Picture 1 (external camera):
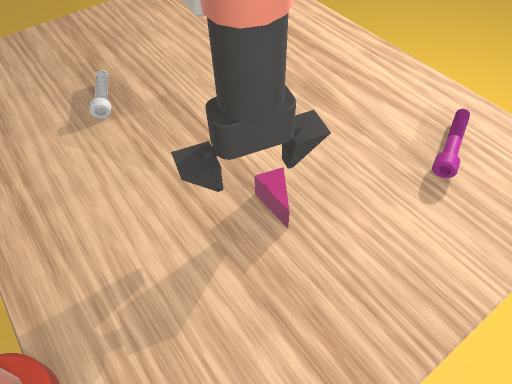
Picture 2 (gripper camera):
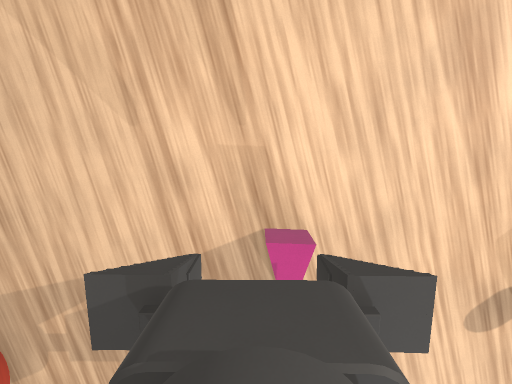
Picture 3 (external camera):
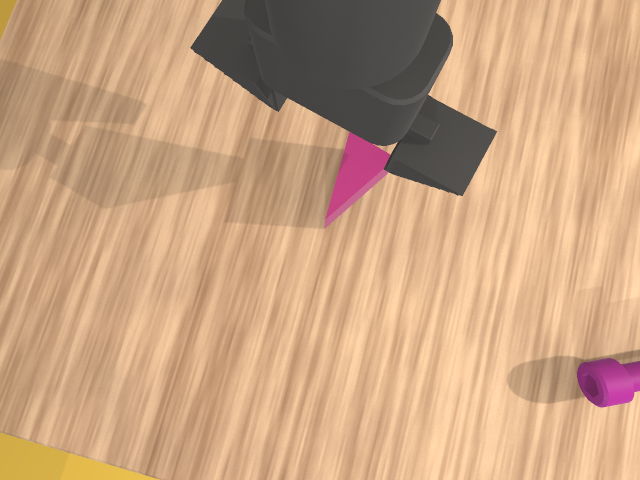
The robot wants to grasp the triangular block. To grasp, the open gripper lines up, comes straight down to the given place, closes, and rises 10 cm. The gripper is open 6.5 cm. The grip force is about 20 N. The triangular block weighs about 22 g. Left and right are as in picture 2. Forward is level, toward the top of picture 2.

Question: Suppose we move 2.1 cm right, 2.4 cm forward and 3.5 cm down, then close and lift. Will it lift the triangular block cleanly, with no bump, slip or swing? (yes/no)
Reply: no

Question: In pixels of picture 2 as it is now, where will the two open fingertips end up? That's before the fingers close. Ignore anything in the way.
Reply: (242, 211) and (336, 211)

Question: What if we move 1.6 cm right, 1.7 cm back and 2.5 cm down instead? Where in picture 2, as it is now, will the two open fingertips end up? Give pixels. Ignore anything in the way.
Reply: (234, 273) and (331, 274)

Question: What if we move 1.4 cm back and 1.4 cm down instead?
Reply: (207, 278) and (310, 278)

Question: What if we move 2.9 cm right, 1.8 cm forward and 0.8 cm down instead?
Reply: (252, 230) and (363, 230)

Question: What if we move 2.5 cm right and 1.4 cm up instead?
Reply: (243, 278) and (372, 279)

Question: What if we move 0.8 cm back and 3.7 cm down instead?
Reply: (213, 254) and (304, 254)

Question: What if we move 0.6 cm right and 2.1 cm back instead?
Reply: (212, 301) and (324, 301)
